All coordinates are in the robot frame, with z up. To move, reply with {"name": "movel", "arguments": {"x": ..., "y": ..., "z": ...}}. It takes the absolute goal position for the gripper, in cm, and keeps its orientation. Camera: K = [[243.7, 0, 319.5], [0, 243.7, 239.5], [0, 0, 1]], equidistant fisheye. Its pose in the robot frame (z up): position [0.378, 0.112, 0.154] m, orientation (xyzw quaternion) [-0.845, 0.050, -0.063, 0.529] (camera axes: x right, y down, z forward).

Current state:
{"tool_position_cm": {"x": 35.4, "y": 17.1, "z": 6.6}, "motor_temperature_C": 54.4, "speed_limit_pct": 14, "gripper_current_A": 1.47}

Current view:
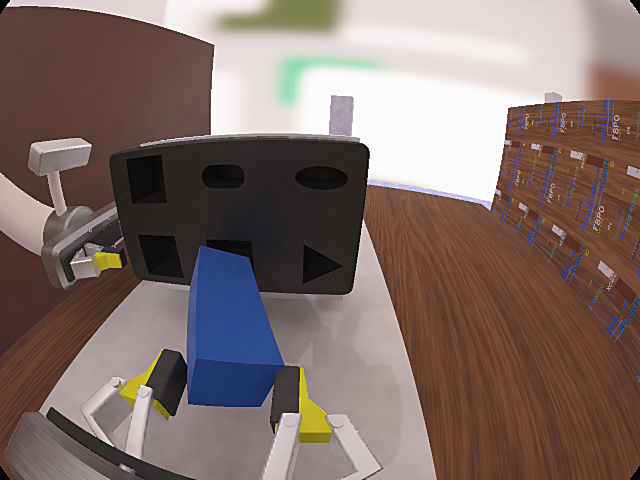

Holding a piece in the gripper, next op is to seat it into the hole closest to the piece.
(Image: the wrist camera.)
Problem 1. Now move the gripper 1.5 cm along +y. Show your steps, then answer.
Now at {"x": 35.4, "y": 17.1, "z": 6.6}
Move by {"x": 0.0, "y": 1.5, "z": 0.0}
x: 35.4 + 0.0 = 35.4
y: 17.1 + 1.5 = 18.6
z: 6.6 + 0.0 = 6.6
=> {"name": "movel", "arguments": {"x": 35.4, "y": 18.6, "z": 6.6}}

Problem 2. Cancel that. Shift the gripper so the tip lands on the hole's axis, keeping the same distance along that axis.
{"name": "movel", "arguments": {"x": 35.8, "y": 17.0, "z": 6.6}}
